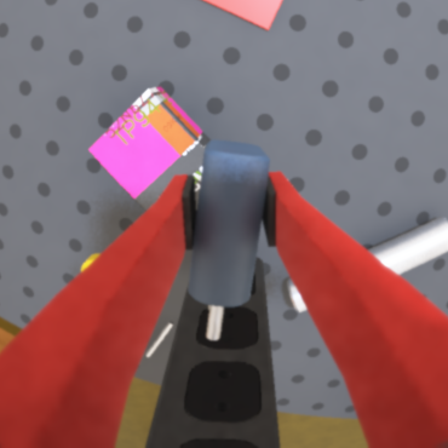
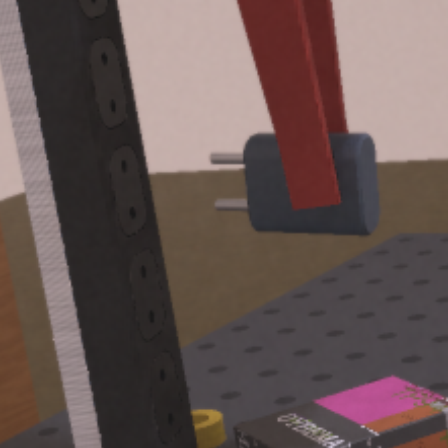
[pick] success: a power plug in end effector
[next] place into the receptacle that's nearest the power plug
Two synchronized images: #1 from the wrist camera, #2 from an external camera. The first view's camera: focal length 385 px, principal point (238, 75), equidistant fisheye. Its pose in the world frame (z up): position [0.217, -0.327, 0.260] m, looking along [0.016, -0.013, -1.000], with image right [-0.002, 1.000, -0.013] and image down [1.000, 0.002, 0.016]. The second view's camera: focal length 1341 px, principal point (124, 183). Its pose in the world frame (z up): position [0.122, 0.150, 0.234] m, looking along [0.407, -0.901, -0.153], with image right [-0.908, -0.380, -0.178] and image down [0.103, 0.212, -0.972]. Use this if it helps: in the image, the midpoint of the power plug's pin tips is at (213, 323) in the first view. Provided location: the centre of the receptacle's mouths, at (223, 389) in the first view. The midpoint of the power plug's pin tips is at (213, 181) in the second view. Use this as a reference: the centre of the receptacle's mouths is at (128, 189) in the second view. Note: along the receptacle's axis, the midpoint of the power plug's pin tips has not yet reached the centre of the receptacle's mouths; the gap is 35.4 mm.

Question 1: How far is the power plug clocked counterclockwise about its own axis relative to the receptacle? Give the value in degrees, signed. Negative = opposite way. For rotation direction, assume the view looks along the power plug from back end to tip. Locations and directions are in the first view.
3

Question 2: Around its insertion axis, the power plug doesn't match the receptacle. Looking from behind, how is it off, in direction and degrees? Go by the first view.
Counter-clockwise by 3°

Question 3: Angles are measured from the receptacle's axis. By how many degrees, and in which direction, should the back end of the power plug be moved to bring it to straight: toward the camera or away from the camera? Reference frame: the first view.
5°, toward the camera

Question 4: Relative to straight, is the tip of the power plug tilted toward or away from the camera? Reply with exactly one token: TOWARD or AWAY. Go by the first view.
TOWARD

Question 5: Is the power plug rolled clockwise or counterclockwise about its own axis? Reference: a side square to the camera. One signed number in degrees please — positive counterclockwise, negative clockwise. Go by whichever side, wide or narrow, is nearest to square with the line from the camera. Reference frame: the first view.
3

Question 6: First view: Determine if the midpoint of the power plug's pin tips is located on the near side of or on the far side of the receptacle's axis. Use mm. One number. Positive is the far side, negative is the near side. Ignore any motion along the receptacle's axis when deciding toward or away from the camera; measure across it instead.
1.2

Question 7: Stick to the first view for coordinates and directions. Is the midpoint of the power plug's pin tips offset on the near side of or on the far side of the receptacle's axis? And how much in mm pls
1.2 mm to the far side

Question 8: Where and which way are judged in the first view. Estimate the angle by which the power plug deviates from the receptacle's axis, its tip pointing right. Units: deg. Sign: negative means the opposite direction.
-7

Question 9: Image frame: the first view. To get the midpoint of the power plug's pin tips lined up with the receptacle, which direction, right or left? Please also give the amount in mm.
2.9 mm right

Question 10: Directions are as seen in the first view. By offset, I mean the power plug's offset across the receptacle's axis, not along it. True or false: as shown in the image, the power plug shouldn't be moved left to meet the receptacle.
True
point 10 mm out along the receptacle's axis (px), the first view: (223, 373)
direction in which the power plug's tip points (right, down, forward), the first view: [-0.13, 0.99, -0.08]
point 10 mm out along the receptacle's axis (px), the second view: (151, 187)
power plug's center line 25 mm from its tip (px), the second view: (272, 182)
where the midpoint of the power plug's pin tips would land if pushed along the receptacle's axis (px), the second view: (131, 190)
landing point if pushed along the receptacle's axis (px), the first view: (215, 387)

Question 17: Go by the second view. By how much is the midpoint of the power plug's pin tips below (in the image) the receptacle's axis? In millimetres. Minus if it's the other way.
0.4
